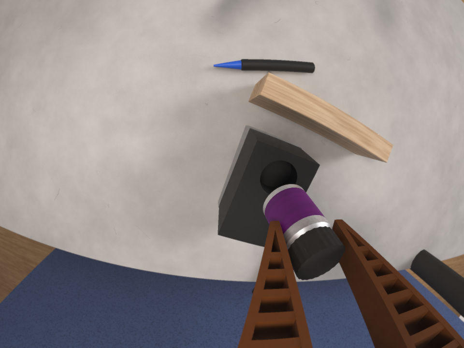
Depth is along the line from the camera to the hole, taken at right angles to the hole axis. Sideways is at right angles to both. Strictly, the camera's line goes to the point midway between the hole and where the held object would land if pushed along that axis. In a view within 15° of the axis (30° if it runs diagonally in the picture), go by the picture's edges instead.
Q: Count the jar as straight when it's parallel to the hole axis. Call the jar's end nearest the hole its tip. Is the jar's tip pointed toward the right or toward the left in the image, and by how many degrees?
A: Toward the left, 5°
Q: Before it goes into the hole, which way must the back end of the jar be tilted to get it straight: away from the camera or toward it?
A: The back end must be tilted 15° toward the camera.
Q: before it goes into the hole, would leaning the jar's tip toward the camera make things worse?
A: yes
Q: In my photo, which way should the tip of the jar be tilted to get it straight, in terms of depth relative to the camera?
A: Away from the camera
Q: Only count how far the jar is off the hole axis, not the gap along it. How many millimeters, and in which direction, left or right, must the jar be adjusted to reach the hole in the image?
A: 4 mm, right
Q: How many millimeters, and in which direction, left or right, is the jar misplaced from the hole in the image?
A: 4 mm, left
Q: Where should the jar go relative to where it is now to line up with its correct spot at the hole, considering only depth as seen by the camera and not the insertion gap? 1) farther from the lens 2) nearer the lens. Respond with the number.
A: 1
